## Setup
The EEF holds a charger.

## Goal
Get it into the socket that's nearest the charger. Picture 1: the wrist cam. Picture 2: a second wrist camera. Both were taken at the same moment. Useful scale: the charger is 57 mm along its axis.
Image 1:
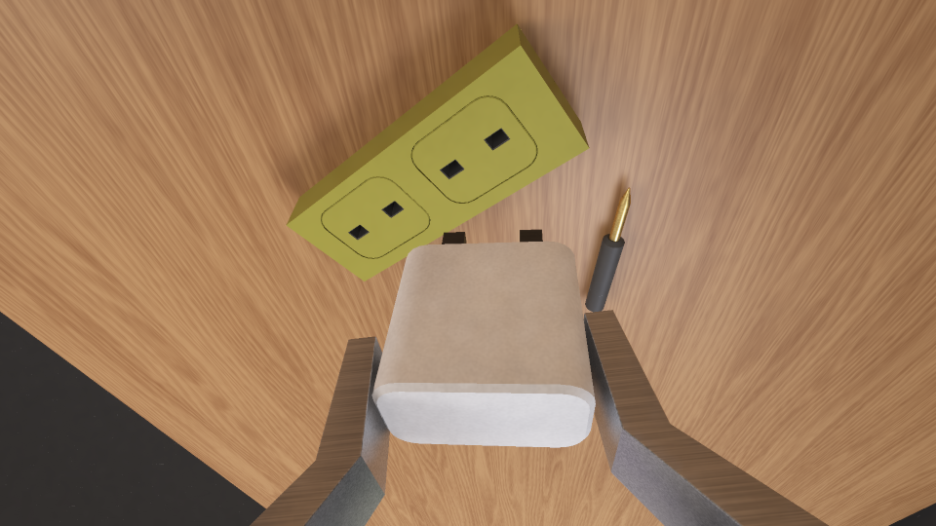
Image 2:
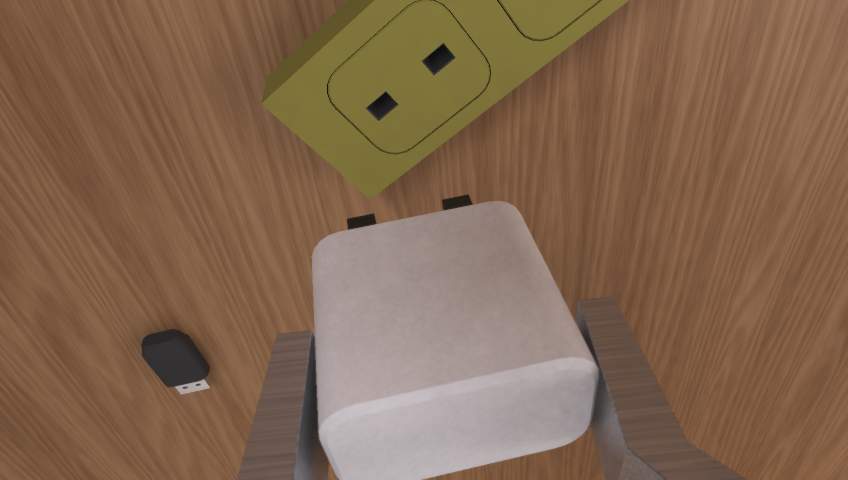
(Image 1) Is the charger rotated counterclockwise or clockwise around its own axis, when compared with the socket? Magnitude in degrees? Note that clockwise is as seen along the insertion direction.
Clockwise, 32 deg
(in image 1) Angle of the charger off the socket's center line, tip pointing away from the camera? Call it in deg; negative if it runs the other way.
1
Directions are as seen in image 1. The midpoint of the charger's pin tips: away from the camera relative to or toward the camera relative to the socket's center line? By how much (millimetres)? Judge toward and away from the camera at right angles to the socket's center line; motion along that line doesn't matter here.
Toward, 7 mm
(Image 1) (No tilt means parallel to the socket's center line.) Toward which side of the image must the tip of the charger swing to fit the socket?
Left
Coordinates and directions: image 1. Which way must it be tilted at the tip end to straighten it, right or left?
left
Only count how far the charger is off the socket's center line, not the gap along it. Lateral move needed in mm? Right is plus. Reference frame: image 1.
-6 mm
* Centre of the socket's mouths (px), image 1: (473, 154)
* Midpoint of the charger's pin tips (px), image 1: (492, 235)
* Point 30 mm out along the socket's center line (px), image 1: (472, 202)
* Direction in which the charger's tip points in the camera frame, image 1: [0.07, -0.70, 0.71]
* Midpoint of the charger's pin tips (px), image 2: (408, 211)
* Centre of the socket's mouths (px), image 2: (409, 83)
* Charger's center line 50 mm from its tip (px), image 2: (456, 394)
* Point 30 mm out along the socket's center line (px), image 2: (422, 131)
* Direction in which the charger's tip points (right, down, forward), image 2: [-0.18, -0.63, 0.75]
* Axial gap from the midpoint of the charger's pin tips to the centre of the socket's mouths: 54 mm
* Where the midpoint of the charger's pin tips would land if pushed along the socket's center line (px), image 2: (390, 106)
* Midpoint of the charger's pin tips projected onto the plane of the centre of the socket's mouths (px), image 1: (490, 138)
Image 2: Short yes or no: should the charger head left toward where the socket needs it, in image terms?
No
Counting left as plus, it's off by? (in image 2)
7 mm
